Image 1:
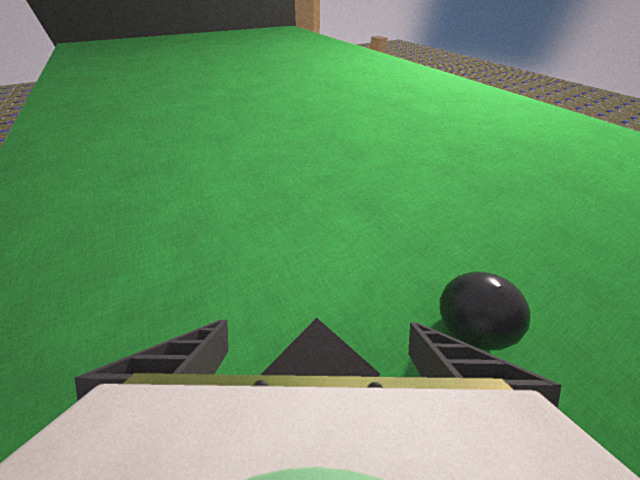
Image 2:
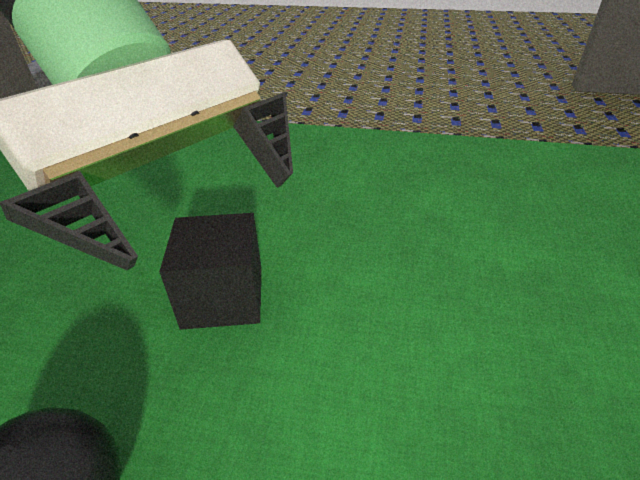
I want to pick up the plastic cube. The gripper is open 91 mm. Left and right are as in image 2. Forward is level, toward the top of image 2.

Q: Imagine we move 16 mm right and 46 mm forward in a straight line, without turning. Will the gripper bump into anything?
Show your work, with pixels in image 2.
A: Path of the gripper's tip: [217, 217] to [257, 170]
Height above the table: 69 mm to 69 mm
Nothing is in the way.
Answer: No
